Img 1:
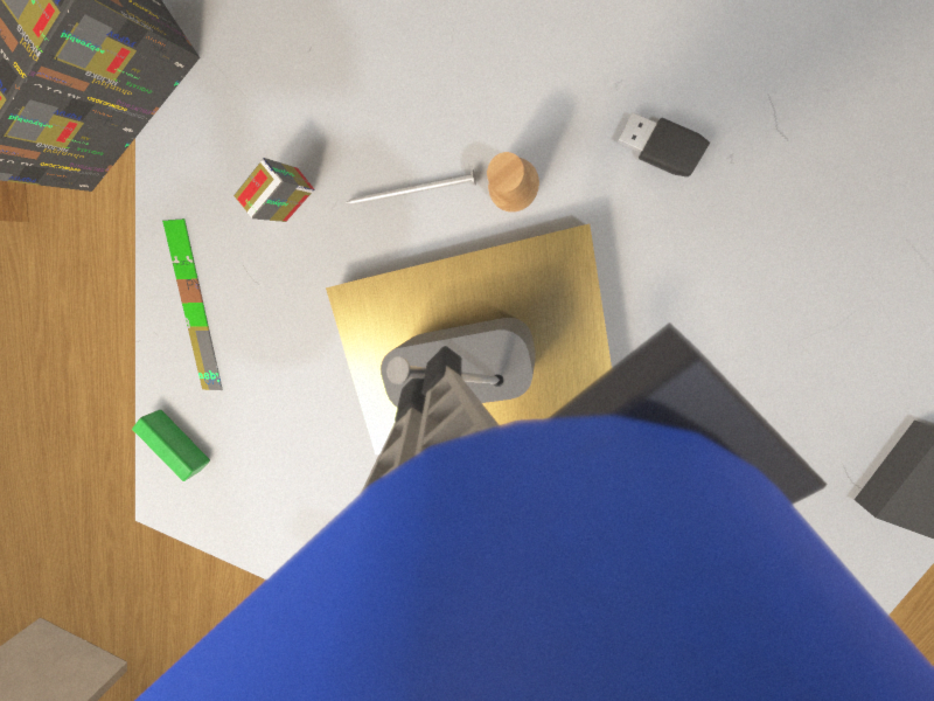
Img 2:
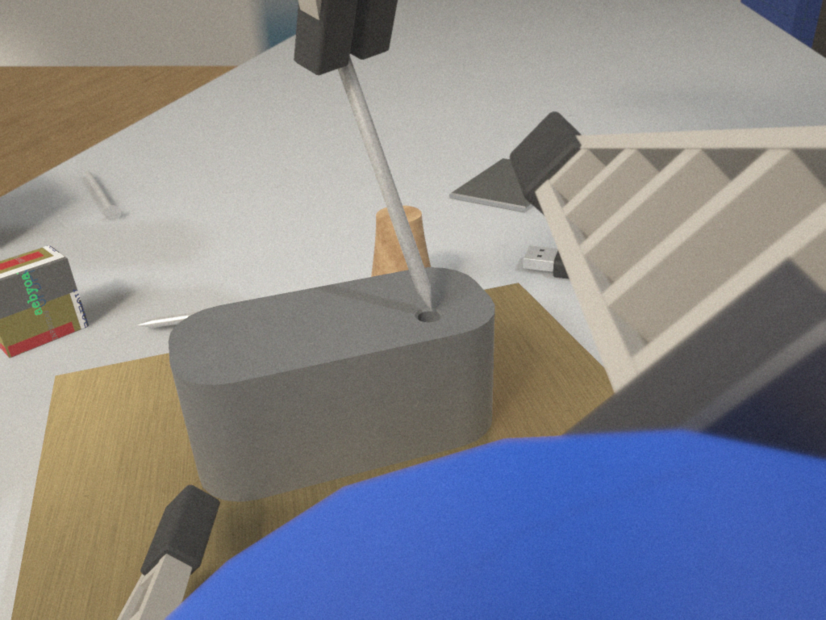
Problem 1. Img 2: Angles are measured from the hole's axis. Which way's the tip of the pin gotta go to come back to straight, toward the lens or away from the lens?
Away
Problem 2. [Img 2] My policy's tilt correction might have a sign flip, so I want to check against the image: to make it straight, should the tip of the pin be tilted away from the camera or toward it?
The tip should be tilted away from the camera.
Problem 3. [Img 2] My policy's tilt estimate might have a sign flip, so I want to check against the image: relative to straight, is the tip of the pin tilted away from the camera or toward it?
The tip is tilted toward the camera.
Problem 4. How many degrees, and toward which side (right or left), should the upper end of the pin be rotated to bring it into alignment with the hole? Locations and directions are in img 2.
17° to the right
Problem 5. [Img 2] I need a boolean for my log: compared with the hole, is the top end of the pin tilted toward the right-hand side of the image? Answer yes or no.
no
